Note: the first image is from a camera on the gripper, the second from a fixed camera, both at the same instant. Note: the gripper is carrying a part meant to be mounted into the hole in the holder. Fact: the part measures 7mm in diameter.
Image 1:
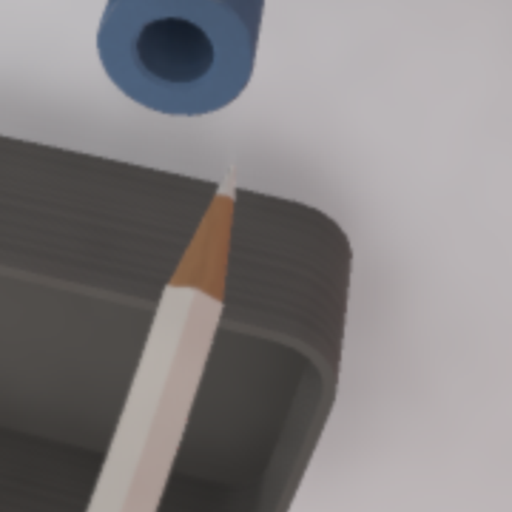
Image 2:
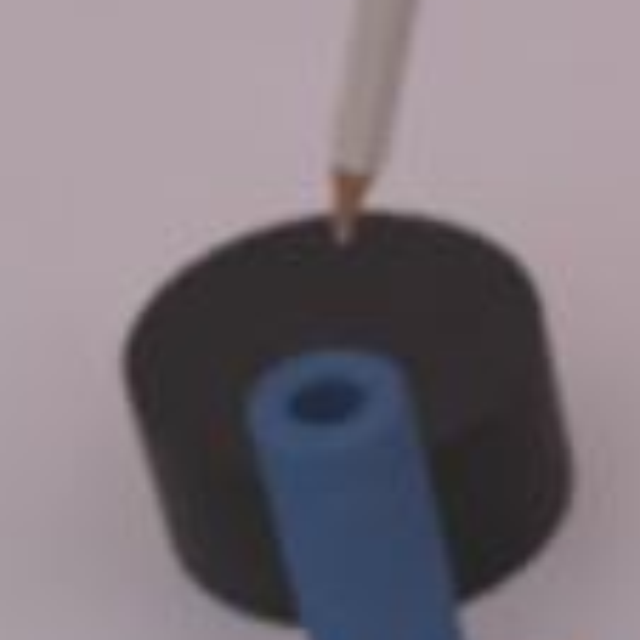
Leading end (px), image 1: (233, 167)
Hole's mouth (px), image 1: (174, 53)
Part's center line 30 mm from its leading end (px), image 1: (149, 432)
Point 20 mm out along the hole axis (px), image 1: (144, 164)
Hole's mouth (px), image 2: (327, 398)
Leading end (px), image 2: (340, 241)
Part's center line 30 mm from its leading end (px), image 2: (373, 69)
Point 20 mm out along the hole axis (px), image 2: (293, 263)
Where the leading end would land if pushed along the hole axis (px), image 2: (366, 351)
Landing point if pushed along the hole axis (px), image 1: (250, 75)

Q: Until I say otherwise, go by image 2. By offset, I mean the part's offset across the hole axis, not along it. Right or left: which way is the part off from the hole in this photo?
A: It's off to the right.

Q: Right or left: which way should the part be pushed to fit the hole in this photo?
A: It should be pushed to the left.

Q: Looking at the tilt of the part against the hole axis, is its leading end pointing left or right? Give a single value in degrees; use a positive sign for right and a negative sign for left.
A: -15

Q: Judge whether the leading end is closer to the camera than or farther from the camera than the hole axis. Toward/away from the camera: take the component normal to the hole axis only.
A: Farther

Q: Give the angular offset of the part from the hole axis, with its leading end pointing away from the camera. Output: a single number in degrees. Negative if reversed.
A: 16

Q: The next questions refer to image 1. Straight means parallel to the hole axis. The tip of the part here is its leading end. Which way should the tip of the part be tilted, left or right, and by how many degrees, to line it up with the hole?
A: Left, 4 degrees

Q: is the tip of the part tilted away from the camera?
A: no
